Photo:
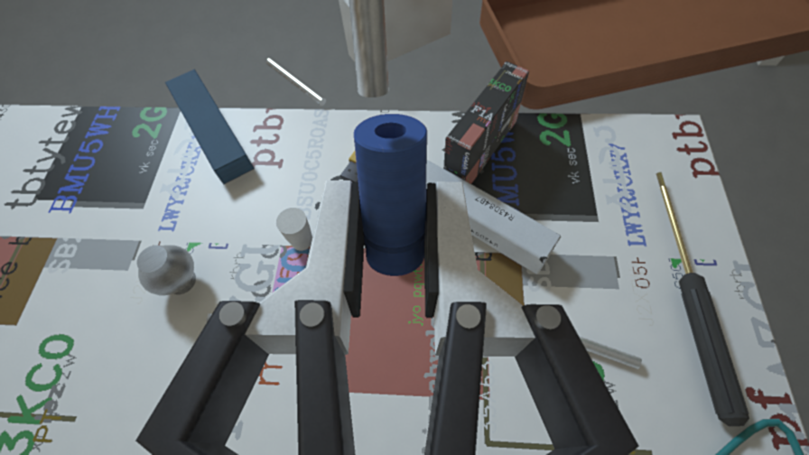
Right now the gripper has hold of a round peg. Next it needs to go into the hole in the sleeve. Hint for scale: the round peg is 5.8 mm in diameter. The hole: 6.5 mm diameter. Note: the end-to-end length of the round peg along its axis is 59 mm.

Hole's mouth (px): [390, 130]
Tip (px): [373, 90]
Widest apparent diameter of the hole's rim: 32 px
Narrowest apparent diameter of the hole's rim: 16 px
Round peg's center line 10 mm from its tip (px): [369, 35]
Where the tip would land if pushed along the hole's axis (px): [376, 132]
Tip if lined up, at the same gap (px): [388, 89]
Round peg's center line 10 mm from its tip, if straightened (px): [370, 36]
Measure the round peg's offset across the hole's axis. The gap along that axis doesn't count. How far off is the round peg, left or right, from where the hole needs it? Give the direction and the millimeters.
2.9 mm left
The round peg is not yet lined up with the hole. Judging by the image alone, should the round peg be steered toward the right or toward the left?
Toward the right
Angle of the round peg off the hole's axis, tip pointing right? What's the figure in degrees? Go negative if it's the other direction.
1
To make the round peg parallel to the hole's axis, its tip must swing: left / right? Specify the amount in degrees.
1 deg left
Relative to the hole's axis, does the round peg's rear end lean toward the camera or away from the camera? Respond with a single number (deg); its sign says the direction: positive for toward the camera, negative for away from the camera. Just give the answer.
-2
